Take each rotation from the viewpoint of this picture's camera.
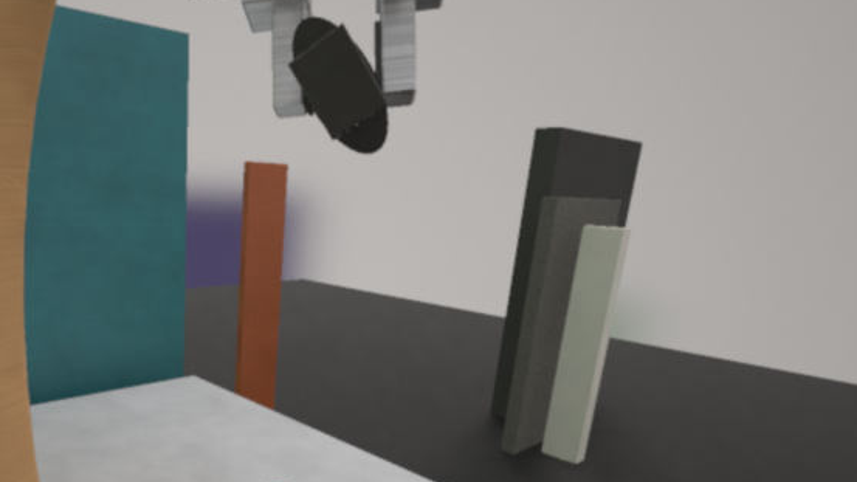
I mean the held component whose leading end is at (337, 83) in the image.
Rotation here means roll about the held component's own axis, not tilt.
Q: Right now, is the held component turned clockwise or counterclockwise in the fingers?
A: Counterclockwise
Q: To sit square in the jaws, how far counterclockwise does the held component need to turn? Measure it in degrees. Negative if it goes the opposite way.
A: -29
